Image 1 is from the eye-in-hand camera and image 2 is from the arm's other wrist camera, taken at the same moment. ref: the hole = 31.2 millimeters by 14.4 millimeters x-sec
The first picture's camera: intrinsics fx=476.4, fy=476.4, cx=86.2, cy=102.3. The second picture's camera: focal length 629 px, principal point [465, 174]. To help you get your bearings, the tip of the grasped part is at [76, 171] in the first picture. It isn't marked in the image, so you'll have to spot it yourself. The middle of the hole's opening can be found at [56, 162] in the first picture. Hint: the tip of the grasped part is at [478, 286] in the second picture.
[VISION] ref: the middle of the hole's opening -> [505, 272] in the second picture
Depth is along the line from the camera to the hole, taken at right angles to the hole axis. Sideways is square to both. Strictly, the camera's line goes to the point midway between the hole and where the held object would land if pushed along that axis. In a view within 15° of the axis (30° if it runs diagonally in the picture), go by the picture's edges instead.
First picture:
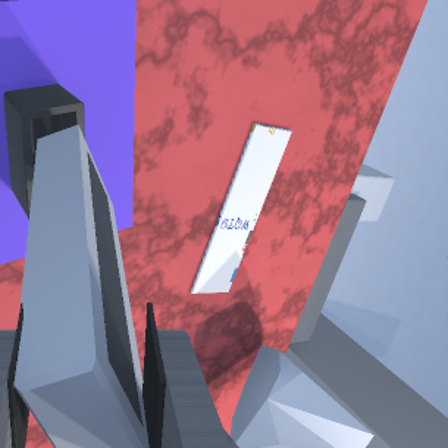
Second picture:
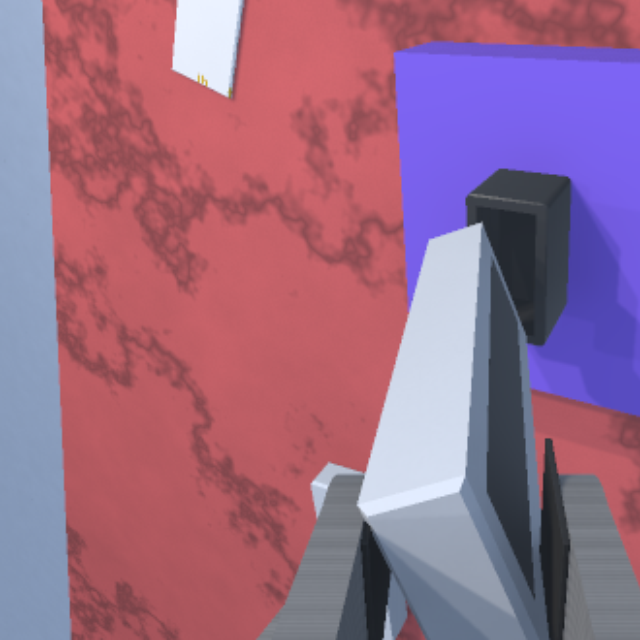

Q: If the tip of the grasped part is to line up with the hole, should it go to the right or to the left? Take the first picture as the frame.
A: Left

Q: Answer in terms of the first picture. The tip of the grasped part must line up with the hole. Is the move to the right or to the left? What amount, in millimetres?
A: 3 mm left

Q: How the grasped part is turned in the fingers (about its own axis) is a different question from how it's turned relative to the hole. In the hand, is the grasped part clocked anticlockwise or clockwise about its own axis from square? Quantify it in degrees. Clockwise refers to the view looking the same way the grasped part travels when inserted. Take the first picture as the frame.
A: 21 degrees anticlockwise

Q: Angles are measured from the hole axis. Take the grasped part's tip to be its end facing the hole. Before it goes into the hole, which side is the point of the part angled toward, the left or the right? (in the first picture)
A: It's angled toward the right.

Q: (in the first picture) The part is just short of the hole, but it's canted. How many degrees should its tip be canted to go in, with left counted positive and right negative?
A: +19°

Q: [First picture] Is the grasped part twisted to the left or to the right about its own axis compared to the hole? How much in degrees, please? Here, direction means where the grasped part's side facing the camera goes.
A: 20 degrees left

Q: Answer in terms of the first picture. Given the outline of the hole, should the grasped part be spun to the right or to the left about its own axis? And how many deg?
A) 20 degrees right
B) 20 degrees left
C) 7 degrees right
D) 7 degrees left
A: A
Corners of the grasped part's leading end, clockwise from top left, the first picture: [42, 139], [76, 127], [108, 202], [76, 213]
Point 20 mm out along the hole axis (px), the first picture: [82, 193]
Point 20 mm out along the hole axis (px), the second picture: [471, 315]
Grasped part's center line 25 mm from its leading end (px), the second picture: [474, 348]
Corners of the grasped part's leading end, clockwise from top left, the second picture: [435, 240], [479, 226], [520, 331], [477, 344]
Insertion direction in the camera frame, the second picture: [0.40, -0.31, 0.86]
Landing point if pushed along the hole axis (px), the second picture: [492, 270]
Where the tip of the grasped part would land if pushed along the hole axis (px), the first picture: [65, 160]

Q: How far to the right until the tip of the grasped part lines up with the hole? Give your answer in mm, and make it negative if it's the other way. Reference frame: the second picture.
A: 3

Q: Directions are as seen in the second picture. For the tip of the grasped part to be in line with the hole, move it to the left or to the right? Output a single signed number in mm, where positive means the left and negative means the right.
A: -3
